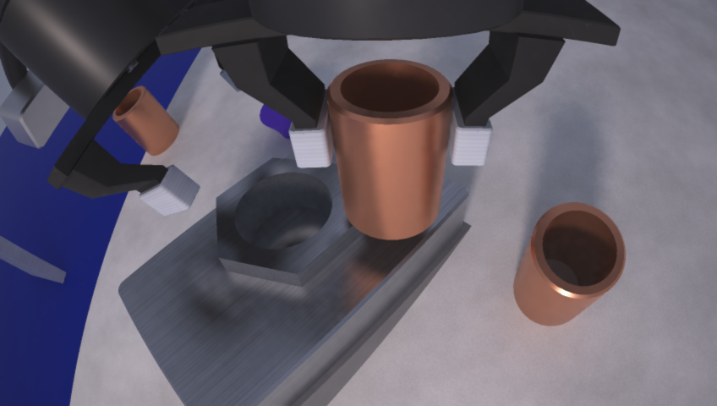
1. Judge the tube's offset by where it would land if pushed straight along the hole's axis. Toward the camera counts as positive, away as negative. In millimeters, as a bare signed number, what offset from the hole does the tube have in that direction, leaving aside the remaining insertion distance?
11.1
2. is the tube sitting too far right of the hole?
yes
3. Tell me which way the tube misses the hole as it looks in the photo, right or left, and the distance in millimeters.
Right, 42.4 millimeters
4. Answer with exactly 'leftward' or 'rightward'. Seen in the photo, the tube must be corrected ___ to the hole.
leftward
